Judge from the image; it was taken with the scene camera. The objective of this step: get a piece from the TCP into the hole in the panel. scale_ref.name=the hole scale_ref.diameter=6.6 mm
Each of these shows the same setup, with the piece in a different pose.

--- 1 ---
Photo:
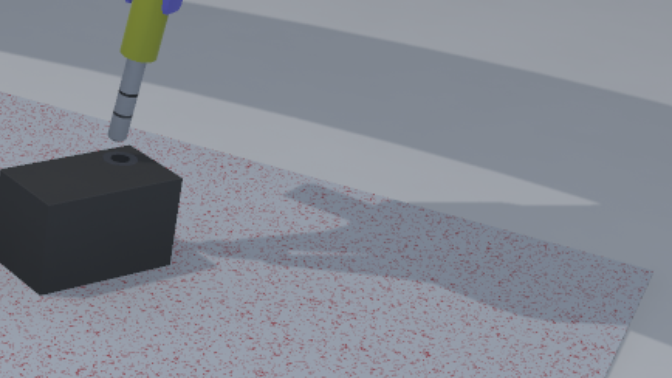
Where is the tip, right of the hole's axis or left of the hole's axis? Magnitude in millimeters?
2.0 mm left
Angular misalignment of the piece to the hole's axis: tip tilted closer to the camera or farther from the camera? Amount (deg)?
4° farther
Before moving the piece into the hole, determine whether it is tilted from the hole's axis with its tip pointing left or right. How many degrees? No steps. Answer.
7° left
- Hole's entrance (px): [120, 158]

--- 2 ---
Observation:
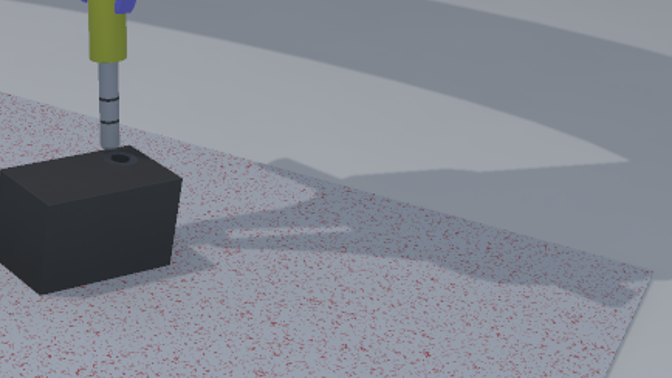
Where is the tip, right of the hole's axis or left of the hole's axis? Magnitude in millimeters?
3.7 mm left
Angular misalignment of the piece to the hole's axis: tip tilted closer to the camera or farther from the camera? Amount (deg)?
4° closer
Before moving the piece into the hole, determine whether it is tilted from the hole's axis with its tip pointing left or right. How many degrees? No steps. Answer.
8° right
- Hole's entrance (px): [120, 158]

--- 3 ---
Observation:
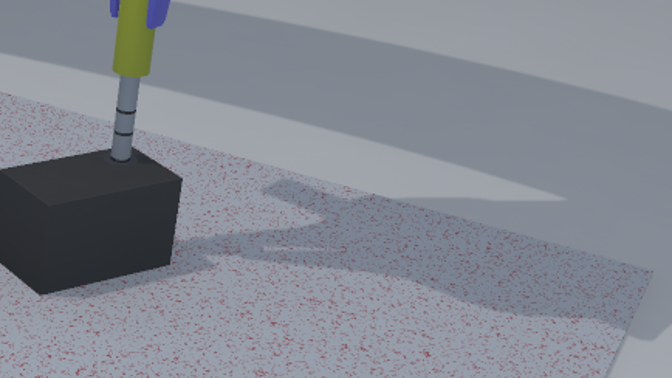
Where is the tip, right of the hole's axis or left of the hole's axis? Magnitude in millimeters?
0.0 mm
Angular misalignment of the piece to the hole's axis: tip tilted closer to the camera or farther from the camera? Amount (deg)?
0°
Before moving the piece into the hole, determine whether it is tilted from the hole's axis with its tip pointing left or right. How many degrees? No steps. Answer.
0°
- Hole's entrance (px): [120, 158]

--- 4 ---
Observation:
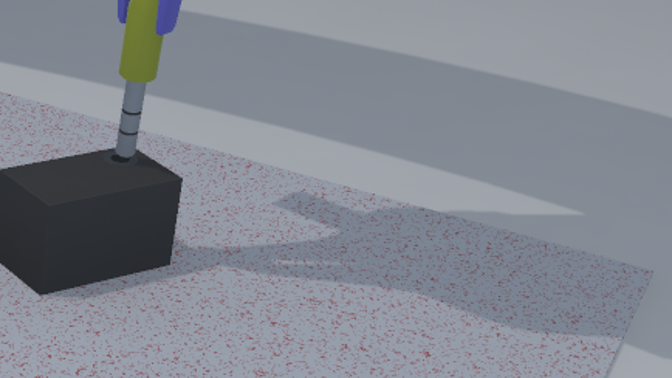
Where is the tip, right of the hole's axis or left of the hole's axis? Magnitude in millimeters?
1.3 mm right
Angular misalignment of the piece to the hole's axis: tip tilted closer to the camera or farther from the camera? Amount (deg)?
10° farther
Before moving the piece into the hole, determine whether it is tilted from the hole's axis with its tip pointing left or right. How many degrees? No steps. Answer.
2° left
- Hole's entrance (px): [120, 158]

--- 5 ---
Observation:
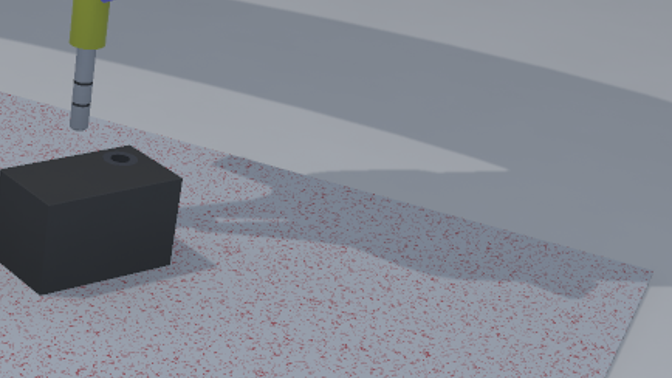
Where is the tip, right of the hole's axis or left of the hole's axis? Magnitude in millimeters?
14.8 mm left
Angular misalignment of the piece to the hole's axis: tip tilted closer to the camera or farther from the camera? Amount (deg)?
1° farther
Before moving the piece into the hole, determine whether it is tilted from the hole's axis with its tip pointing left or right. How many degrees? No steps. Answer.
0°
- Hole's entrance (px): [120, 158]

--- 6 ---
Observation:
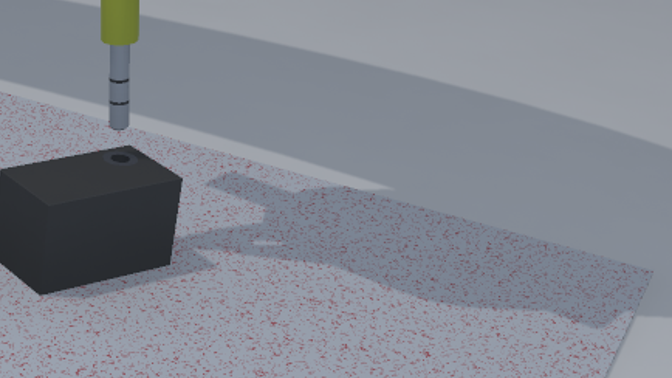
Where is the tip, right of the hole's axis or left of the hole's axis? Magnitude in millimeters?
1.6 mm left
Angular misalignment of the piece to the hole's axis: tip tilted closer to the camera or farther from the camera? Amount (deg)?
1° farther
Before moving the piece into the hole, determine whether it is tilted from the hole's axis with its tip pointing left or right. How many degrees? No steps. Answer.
6° right
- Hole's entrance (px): [120, 158]

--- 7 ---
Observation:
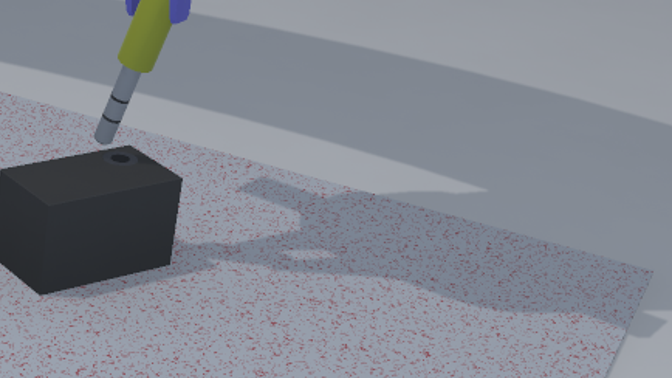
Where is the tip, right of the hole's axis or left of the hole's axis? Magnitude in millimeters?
6.5 mm left
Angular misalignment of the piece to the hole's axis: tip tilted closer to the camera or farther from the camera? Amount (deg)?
7° farther
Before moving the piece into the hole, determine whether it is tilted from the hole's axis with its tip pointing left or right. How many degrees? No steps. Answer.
15° left
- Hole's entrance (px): [120, 158]

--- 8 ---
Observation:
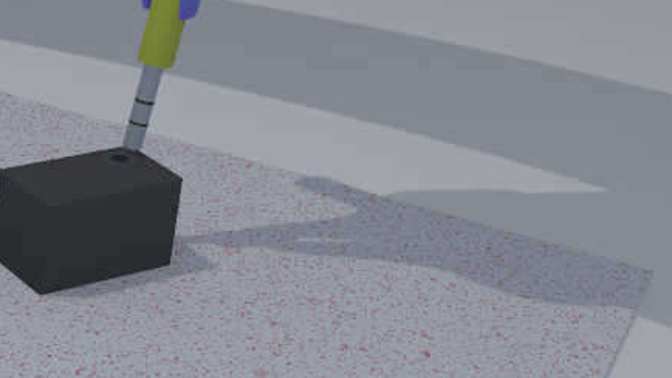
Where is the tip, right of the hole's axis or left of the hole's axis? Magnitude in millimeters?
3.2 mm right
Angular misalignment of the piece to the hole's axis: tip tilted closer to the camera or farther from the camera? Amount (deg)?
4° closer
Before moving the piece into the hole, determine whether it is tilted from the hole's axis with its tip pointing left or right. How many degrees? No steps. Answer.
8° left
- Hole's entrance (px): [120, 158]
